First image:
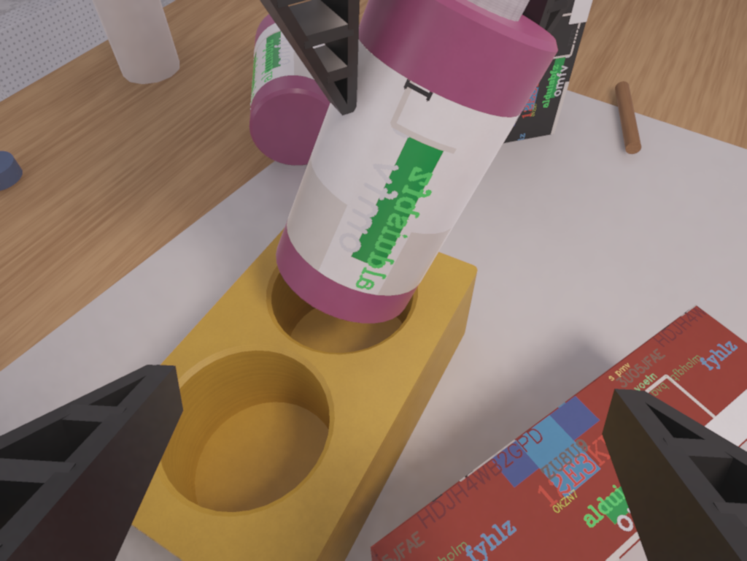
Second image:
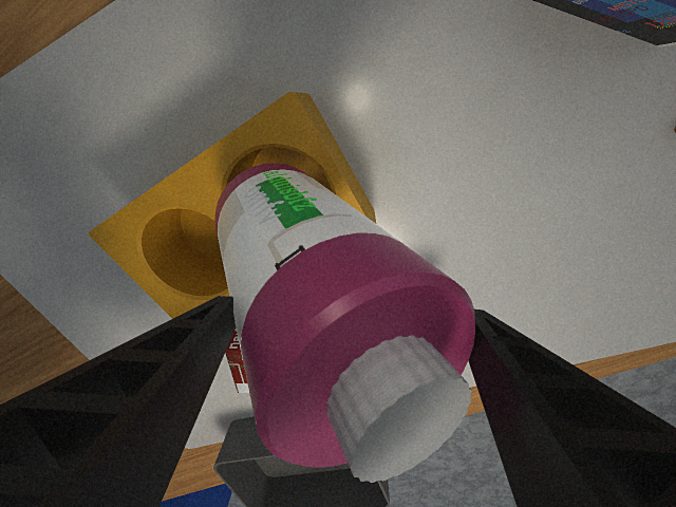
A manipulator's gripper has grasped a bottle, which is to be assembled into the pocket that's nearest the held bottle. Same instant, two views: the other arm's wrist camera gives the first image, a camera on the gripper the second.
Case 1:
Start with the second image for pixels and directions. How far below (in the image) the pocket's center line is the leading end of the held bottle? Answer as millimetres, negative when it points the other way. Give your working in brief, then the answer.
Leading end at (273, 217), pocket at (278, 205)
Gap along the axis ≈ 12.7 mm
Pushed straight in, it lands at (278, 209)
Its miss has a component of 4.9 px down in the image
Scale that way ≈ 1.65 px/mm
Offset = 4.9 / 1.65 = 3.0 mm
Final answer: 3.0

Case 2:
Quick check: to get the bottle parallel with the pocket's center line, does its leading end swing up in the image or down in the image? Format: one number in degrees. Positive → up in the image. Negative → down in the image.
-1

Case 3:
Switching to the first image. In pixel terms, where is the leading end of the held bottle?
(342, 275)

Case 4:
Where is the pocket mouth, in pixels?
(342, 288)

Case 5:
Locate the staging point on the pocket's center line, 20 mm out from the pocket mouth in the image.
(338, 259)

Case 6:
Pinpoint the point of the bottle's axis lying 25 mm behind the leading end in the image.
(364, 229)

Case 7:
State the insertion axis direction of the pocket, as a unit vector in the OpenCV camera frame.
[0.02, 0.63, 0.78]

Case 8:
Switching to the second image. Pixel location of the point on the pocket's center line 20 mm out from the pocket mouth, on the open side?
(269, 217)

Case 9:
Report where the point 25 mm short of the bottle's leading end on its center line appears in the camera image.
(285, 235)

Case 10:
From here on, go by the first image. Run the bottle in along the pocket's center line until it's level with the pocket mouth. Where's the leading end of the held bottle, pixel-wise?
(344, 293)

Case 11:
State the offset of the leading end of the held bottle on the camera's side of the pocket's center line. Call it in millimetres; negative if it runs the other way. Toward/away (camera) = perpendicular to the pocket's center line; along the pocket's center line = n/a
2.8

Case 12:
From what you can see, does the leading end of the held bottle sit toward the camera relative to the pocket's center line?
Yes
